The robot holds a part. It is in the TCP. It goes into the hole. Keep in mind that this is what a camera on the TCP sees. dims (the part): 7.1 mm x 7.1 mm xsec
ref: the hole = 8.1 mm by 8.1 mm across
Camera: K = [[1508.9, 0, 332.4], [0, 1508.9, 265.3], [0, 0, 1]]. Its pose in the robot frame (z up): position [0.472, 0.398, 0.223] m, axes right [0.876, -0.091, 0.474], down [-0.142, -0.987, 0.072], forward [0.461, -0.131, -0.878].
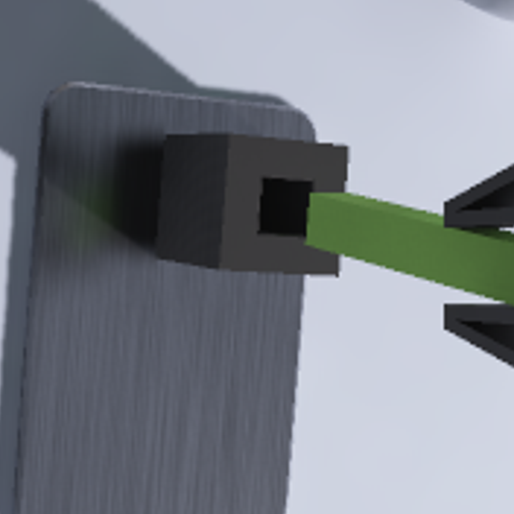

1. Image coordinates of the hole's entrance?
(285,206)
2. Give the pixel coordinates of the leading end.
(327,218)
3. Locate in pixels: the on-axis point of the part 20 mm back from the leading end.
(419,242)
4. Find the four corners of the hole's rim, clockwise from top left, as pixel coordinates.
(262,176), (312,181), (308,236), (258,232)
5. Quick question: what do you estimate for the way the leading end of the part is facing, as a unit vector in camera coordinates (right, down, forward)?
[-0.59, -0.18, 0.78]
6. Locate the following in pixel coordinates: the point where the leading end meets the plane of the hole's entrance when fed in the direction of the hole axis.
(286,214)
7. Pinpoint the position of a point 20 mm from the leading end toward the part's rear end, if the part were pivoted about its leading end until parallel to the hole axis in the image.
(401,225)
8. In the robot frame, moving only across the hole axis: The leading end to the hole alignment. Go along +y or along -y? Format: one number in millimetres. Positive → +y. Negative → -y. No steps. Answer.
1.1
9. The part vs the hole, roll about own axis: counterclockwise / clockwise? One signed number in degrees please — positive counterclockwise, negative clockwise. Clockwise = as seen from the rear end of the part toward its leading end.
3
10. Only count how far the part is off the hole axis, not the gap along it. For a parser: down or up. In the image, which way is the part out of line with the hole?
down
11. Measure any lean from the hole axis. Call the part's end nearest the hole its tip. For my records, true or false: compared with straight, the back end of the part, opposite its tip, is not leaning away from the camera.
False
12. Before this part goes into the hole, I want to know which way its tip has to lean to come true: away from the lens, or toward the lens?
Away from the lens
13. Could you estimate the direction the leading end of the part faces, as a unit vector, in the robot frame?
[-0.13, 0.13, -0.98]
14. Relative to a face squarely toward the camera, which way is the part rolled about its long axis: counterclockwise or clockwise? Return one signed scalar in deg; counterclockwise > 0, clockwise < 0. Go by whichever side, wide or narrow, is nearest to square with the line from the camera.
12
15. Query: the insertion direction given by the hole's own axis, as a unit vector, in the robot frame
[0.00, 0.00, -1.00]
